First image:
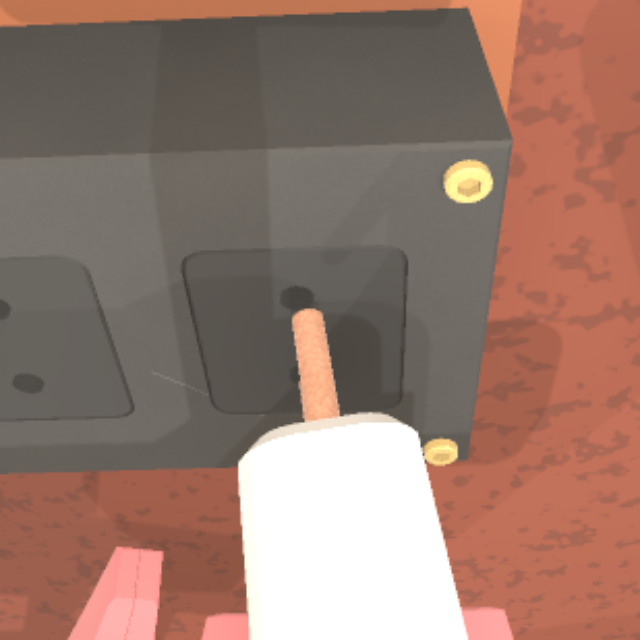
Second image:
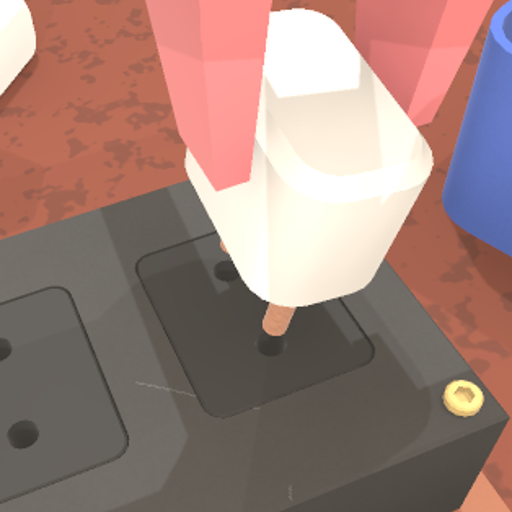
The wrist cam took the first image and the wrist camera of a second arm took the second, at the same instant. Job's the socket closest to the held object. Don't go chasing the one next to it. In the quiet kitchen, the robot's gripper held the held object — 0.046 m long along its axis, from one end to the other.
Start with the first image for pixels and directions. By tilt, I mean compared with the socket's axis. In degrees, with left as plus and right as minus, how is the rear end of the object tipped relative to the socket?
-8°
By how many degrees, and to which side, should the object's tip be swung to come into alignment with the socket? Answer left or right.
8 degrees, right
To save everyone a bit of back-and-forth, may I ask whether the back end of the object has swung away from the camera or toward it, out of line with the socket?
Away
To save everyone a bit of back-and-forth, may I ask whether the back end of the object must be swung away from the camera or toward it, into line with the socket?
Toward
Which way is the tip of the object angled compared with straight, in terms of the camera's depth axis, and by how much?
Toward the camera, 7°
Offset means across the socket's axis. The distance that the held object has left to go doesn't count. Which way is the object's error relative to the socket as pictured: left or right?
Right
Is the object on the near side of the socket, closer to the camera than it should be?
Yes
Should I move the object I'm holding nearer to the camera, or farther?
I should move it farther.
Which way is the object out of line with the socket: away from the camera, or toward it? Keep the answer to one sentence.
It is out of line toward the camera.
